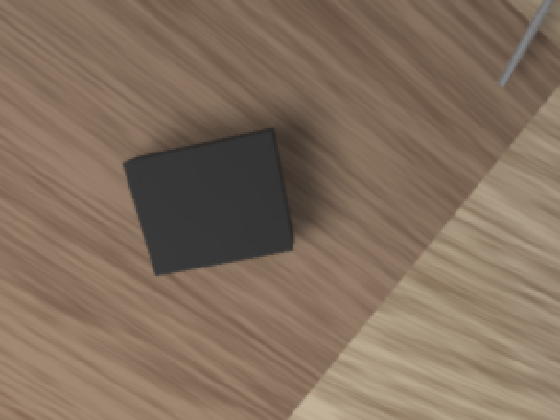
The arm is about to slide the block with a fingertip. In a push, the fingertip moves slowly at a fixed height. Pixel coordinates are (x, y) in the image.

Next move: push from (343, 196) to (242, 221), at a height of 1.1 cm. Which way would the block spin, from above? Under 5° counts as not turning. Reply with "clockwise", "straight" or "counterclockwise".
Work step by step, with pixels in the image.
In the image, it goes mostly left.
The center of mass is at (214, 203).
The push's line passes below the center of mass.
Pushing left, below the center of mass, turns it clockwise.
Answer: clockwise
